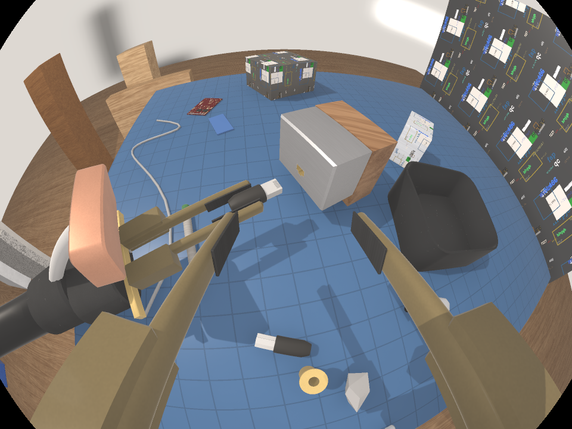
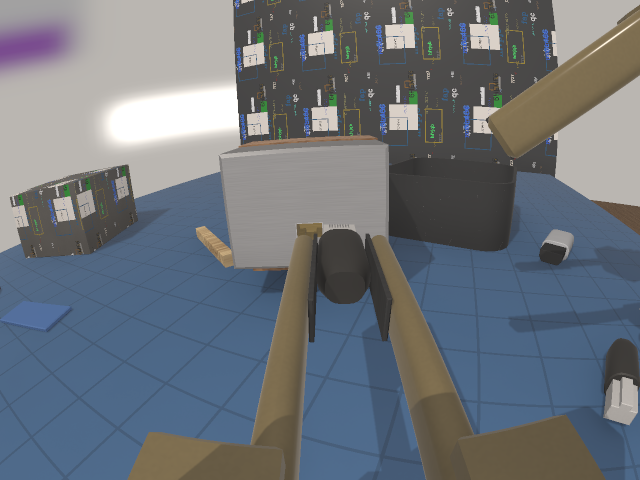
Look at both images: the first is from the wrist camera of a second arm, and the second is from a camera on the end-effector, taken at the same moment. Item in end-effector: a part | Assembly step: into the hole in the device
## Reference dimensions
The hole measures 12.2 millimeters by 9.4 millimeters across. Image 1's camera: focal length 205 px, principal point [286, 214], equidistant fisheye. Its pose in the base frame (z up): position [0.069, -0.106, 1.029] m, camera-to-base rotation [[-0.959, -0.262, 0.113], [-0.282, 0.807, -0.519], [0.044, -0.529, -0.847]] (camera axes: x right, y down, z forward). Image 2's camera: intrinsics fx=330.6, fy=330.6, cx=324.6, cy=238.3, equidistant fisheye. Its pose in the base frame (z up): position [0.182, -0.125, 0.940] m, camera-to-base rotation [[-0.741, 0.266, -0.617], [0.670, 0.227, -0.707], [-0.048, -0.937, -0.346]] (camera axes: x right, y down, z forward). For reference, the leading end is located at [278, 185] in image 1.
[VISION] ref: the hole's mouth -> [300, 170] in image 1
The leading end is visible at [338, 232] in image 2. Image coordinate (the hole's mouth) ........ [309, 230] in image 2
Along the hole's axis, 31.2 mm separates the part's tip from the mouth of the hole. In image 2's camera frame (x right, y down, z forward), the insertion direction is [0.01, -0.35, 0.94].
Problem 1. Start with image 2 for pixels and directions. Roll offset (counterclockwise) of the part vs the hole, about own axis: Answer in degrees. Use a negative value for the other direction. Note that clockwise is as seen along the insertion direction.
-3

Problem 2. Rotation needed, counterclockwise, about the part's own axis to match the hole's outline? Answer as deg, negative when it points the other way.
+3

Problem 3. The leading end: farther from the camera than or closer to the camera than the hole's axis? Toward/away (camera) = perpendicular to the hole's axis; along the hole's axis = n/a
closer

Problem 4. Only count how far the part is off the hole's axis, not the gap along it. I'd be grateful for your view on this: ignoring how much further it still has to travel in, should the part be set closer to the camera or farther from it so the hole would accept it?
farther
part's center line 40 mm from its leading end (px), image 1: [234, 205]
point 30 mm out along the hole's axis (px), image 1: [272, 181]
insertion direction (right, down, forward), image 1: [0.85, -0.42, 0.31]
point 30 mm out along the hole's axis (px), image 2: [305, 255]
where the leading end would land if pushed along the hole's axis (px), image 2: [336, 210]
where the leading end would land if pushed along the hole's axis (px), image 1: [309, 172]
